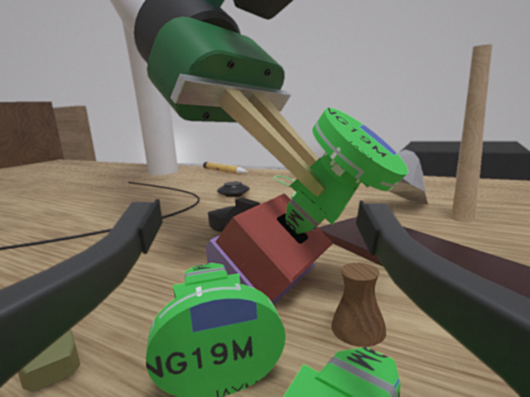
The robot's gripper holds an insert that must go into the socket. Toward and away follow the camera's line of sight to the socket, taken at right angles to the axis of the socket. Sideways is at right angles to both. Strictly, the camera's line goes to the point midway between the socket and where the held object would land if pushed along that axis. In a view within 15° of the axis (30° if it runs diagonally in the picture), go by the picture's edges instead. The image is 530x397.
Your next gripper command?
Tilt the insert's rear end 2 degrees right, pivoting on its tip. Roll it 3 degrees clockwise, as seen from its rear end. Move the insert 1.7 mm closer to the camera. Then guide it straight in.

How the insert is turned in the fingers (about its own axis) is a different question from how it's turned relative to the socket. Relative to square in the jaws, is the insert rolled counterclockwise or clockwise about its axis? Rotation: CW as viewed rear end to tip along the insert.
Counterclockwise

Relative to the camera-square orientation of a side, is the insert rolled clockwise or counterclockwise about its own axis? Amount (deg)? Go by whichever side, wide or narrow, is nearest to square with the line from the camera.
Clockwise, 6 degrees

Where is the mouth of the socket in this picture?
(292, 228)

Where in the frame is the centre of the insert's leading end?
(293, 226)

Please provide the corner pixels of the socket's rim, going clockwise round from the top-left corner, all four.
(275, 218), (285, 212), (309, 237), (299, 245)

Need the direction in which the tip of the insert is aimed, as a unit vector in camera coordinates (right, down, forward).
[-0.49, 0.68, 0.55]

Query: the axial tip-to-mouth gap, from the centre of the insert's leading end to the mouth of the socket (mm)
0.7 mm

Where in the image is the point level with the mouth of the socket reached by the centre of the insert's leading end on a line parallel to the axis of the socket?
(293, 226)

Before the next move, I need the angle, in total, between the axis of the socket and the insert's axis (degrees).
2 degrees
